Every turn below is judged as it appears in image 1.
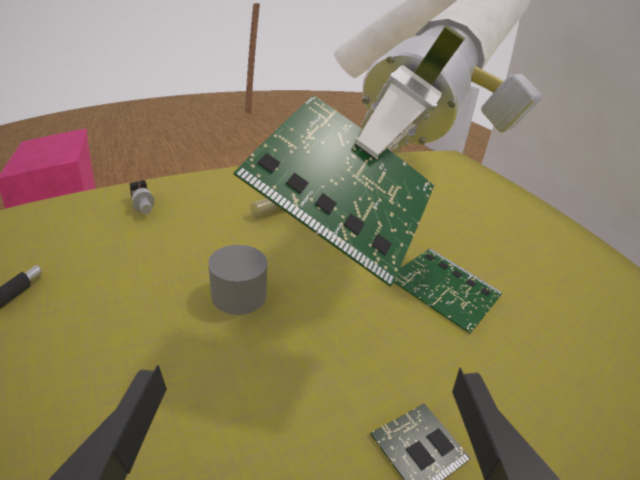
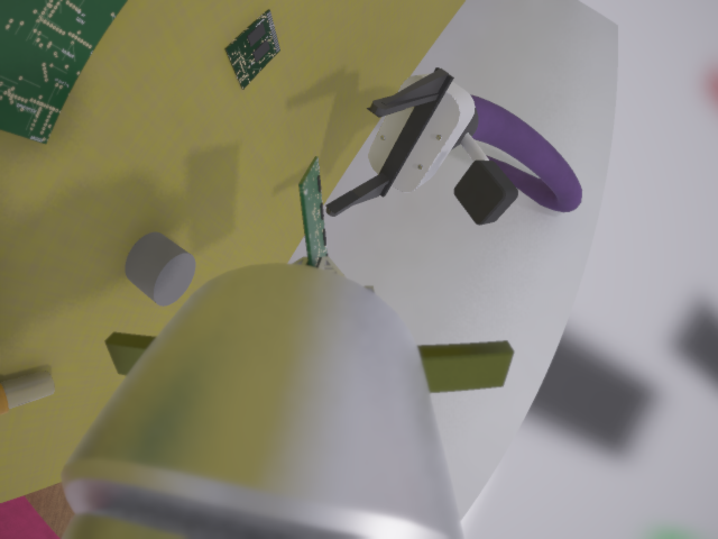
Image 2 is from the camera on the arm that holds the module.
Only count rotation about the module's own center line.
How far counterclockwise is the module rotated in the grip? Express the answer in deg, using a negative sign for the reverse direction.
-4
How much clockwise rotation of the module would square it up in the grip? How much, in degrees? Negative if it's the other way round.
-4
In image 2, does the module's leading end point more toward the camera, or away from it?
away
